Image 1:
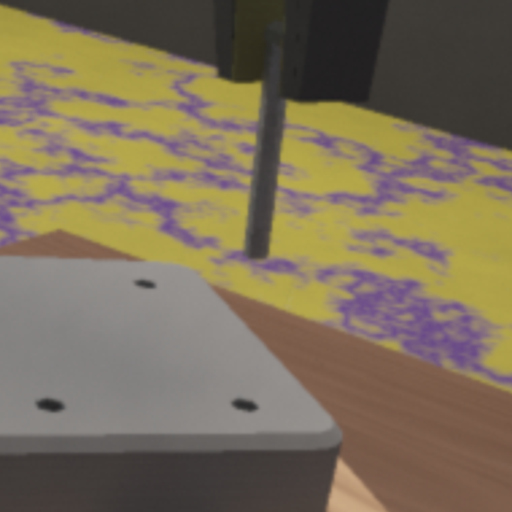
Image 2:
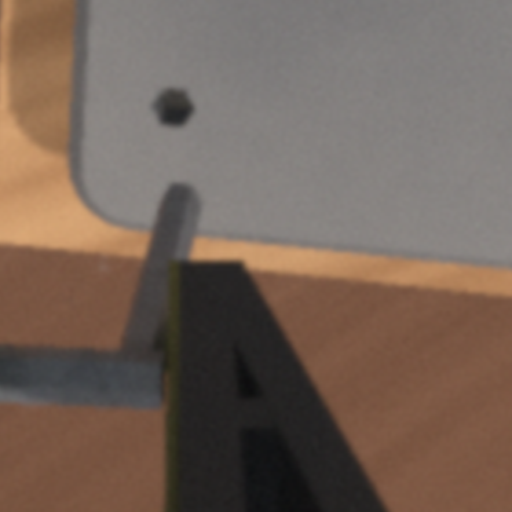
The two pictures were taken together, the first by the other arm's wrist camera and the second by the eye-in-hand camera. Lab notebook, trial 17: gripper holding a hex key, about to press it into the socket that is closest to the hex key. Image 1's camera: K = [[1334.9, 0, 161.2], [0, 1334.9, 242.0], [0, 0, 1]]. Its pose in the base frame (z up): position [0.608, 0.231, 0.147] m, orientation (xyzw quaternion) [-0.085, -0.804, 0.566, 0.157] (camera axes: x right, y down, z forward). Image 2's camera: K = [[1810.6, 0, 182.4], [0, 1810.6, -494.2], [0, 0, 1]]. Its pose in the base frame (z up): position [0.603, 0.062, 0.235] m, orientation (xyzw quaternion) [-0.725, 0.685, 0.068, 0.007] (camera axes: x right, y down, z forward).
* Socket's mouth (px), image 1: (244, 404)
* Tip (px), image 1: (255, 256)
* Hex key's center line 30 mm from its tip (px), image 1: (280, 38)
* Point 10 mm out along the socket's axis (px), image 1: (257, 339)
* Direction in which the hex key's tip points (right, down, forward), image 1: [-0.08, 0.94, 0.33]
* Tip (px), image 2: (181, 200)
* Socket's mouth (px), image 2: (172, 107)
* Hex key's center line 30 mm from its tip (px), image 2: (137, 376)
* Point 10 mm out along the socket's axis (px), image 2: (159, 153)
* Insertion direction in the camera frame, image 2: [0.11, -0.08, 0.99]
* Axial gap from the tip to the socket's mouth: 2.1 cm
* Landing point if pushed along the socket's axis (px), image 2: (205, 98)
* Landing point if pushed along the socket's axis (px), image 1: (229, 394)
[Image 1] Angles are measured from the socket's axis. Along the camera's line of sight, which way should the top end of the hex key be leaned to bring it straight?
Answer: Away from the camera
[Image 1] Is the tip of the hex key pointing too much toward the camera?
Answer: No
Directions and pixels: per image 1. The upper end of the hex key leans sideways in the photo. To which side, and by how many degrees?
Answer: Left, 4°
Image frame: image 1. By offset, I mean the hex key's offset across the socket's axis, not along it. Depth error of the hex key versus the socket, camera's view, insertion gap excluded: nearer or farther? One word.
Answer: farther
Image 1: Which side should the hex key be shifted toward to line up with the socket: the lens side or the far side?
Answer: the lens side
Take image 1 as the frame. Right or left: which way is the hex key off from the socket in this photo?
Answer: It's off to the left.
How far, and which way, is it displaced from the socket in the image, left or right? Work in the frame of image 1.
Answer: 2 mm left
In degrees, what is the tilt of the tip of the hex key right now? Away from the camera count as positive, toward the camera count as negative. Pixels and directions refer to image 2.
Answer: +4°
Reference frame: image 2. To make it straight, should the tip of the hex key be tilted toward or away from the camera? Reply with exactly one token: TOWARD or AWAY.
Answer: TOWARD
